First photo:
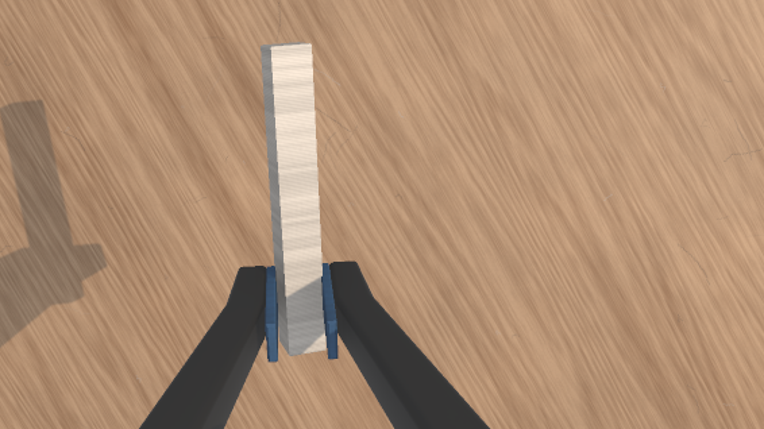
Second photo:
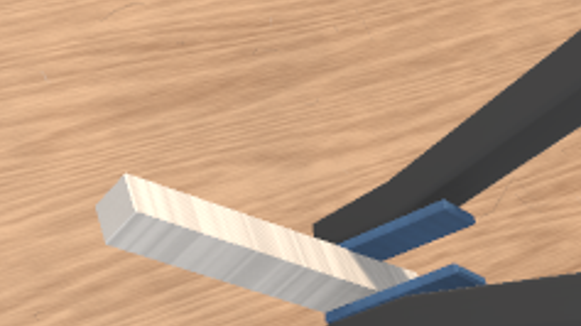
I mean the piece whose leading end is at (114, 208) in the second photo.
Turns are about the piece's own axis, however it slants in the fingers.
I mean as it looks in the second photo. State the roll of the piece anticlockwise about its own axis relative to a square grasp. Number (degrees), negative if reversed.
16
